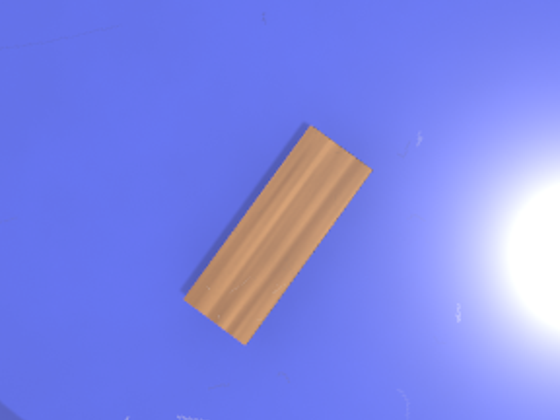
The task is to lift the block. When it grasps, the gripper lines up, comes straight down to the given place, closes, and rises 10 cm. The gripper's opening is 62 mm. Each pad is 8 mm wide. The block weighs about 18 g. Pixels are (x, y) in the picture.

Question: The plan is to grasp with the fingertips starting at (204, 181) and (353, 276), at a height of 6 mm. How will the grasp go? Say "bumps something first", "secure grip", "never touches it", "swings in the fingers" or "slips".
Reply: secure grip
